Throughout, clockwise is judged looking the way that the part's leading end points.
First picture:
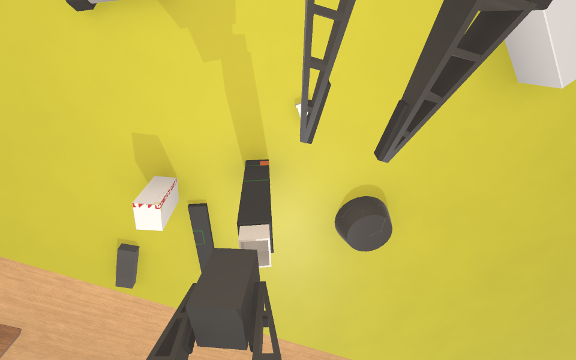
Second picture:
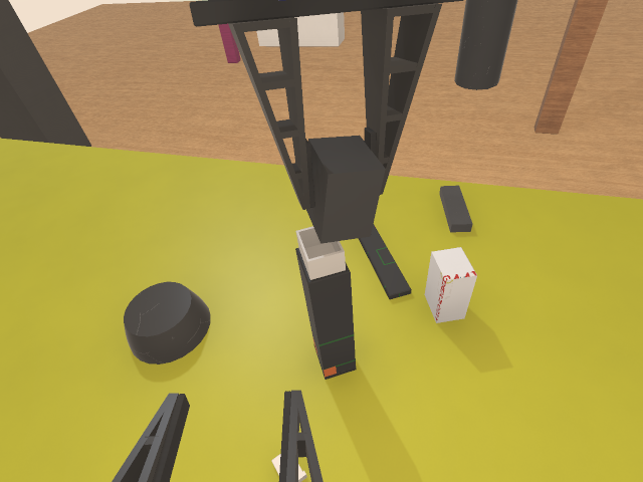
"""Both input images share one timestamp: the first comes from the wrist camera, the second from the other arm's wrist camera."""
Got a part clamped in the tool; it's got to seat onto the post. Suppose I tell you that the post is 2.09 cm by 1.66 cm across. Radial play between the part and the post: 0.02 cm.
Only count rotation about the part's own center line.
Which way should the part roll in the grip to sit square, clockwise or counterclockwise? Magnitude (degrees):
0°
